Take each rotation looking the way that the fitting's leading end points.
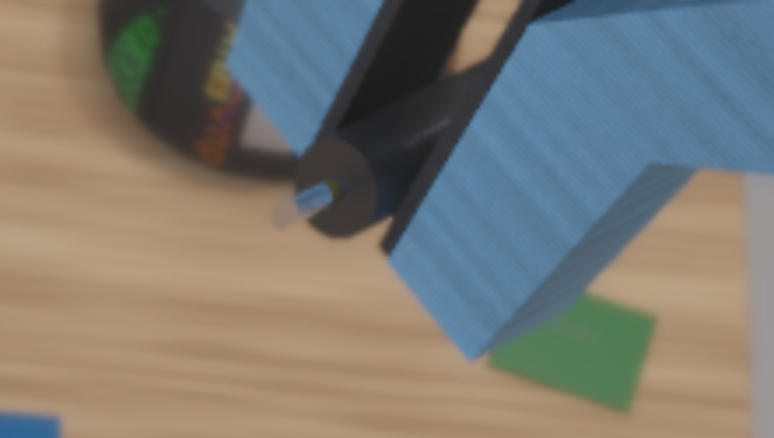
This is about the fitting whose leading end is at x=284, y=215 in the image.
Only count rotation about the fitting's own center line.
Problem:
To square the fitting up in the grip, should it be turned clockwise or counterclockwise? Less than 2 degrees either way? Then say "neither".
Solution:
Clockwise
